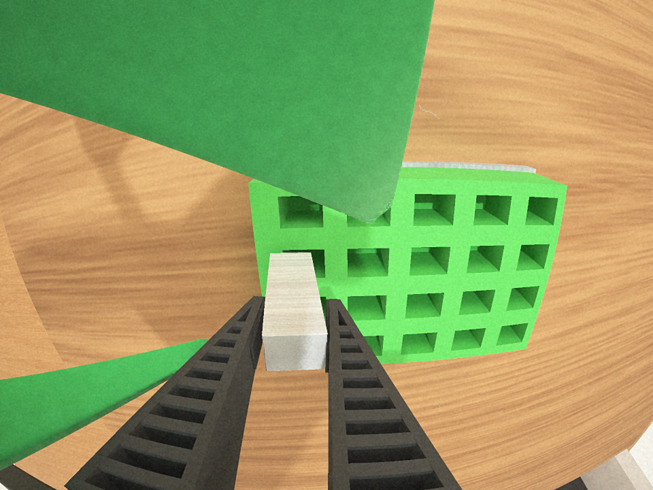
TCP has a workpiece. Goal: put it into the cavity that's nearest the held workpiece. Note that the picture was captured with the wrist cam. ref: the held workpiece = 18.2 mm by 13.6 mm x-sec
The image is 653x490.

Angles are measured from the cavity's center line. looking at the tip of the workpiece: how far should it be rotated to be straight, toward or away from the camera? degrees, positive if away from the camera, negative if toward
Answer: -4°
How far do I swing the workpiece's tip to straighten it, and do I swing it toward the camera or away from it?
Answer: 4°, toward the camera
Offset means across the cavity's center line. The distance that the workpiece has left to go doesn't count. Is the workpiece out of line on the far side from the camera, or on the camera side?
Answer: On the far side from the camera, 1.9 mm.
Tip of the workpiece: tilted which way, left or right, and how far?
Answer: 8° to the left
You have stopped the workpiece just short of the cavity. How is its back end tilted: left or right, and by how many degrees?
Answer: Right, 8°
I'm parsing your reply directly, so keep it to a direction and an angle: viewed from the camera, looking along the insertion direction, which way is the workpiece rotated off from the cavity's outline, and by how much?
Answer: clockwise 3°
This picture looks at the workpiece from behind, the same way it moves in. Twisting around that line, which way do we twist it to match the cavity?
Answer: Counterclockwise.
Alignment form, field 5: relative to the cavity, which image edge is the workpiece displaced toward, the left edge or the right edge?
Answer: Left edge
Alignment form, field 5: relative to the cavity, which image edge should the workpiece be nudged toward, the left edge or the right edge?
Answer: Right edge
